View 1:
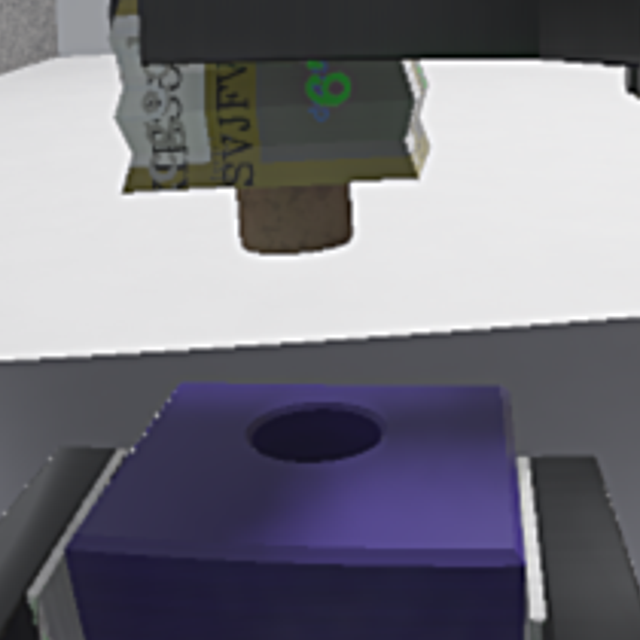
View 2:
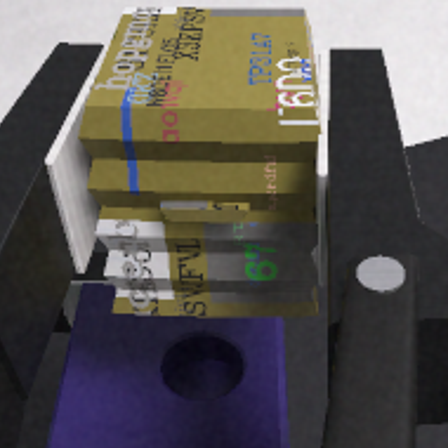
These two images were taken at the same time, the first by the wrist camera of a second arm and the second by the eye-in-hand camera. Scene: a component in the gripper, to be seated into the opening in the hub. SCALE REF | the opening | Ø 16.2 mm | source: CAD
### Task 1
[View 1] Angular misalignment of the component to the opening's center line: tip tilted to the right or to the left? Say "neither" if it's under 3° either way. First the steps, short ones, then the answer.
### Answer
Tip at (297, 243)
20 mm back along its center line: (286, 78)
If it were straight, that would be at (291, 78)
The difference has a component of 4.7 px to the left
At about 8.46 px/mm, that's 4.7 / 8.46 = 0.6 mm
Its back end leans asin(0.6 / 20) = 2° that way, so its tip points to the right
=> neither
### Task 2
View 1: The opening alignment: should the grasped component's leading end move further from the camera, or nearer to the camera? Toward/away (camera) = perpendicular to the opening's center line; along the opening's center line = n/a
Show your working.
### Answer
View 1: tip at (297, 243), opening at (316, 430)
View 2: tip at (221, 283), opening at (201, 364)
Let g be the gap along the axis, d the offset away from view 1's camera, and s the offset to the right in view 1
s ≈ -1.0 mm
In view 1 it looks 22.6 mm out along the axis: 0.91 g + 0.42 d = 22.6
In view 2 it looks 6.3 mm across the axis (right is positive): 1.0 d - 0.03 s = 6.3
Solving: g = 21.9 mm, d = 6.3 mm
=> nearer
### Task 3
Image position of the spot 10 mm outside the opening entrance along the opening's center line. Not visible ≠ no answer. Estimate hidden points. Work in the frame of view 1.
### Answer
(311, 354)
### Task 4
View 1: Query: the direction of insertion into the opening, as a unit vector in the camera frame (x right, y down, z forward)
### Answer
[0.00, 0.96, 0.28]
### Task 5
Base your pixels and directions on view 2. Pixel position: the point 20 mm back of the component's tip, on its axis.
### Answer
(215, 198)
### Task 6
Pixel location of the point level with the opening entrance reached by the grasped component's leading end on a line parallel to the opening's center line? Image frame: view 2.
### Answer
(232, 356)
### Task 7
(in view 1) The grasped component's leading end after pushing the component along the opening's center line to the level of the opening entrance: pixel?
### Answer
(306, 410)
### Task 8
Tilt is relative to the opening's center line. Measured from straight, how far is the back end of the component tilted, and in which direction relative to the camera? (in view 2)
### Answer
2°, away from the camera
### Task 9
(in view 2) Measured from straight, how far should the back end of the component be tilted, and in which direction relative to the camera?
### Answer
2°, toward the camera
